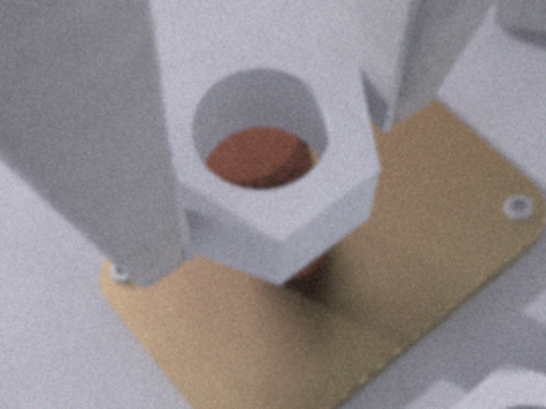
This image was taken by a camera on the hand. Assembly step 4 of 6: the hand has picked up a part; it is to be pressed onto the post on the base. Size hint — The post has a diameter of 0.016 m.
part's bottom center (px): (262, 181)
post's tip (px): (248, 136)
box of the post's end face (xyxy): [200, 94, 298, 179]
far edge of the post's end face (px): (234, 98)
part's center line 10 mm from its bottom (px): (261, 143)
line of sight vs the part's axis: 27 degrees
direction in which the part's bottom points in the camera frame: [0.01, 0.32, 0.95]
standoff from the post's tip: 6.4 mm
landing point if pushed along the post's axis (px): (272, 205)

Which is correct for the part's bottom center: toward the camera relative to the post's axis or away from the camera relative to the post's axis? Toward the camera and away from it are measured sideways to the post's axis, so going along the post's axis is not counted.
toward

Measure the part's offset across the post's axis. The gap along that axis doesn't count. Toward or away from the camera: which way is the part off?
Toward the camera

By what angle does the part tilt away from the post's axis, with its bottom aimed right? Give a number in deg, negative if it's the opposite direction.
-9

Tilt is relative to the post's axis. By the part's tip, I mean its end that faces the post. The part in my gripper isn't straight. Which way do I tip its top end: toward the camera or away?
Away from the camera.

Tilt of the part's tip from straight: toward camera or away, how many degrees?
Away, 8°
